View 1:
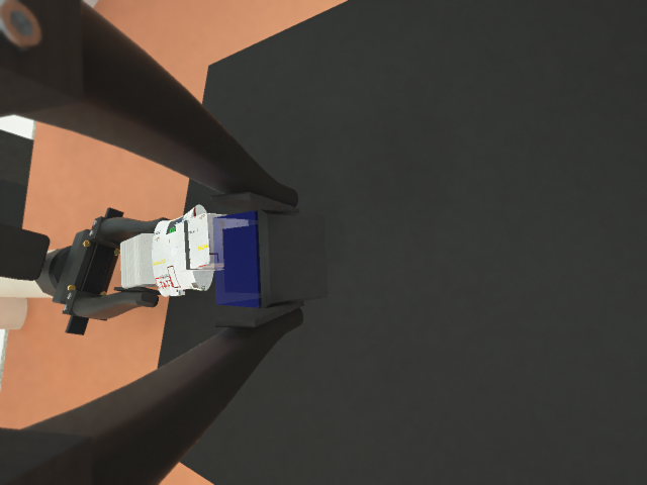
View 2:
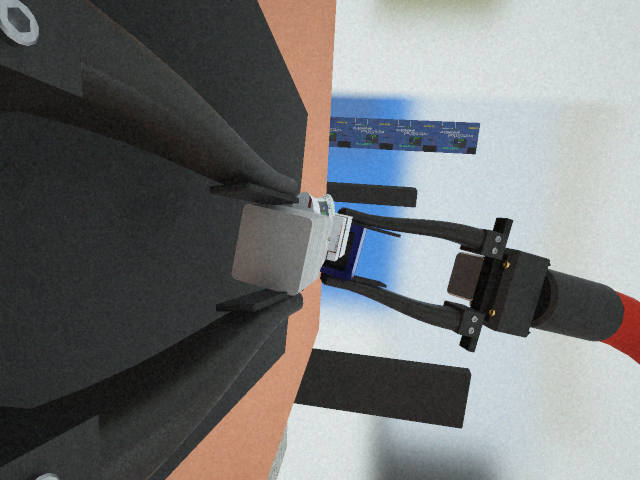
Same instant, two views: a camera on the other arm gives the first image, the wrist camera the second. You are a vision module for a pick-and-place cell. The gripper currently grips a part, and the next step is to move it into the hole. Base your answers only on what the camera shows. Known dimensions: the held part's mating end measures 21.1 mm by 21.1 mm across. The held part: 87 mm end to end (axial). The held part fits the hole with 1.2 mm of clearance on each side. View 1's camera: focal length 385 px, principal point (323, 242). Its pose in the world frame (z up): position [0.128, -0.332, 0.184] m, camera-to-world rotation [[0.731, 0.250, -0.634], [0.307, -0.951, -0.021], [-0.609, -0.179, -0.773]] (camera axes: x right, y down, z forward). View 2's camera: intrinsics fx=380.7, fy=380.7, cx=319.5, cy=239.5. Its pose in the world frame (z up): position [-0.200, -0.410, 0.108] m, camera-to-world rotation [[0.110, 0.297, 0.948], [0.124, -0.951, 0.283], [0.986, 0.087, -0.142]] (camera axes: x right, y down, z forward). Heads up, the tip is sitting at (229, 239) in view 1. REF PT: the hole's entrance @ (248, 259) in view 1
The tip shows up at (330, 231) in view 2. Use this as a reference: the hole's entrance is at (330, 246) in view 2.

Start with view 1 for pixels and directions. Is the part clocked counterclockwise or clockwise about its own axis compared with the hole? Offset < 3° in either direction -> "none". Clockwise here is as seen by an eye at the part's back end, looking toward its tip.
none
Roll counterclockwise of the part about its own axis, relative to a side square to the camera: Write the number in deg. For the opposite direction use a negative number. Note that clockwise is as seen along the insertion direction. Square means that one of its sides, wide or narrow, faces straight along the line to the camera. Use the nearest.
+16
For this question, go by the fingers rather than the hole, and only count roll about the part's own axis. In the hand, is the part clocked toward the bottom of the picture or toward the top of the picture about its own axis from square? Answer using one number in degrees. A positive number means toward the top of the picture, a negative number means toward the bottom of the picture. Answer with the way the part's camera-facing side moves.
-17
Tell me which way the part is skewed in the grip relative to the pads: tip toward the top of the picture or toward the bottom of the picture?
up
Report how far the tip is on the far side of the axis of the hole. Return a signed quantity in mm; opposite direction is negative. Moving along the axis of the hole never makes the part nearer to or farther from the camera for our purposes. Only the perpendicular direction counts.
+1.1
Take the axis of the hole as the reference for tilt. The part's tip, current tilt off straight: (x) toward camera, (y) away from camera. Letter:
x
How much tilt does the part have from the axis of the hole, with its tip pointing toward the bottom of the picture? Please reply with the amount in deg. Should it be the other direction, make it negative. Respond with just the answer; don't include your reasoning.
-6
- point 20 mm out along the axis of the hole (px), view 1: (218, 260)
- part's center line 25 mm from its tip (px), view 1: (199, 248)
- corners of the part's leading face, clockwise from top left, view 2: (316, 209), (351, 217), (343, 253), (309, 244)
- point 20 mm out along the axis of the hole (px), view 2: (324, 247)
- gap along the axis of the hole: 12.6 mm
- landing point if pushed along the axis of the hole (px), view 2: (333, 231)
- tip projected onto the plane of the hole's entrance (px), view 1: (249, 237)
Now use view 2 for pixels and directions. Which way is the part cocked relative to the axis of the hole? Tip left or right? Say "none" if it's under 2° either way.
right
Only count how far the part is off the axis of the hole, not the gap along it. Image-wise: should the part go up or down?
Down
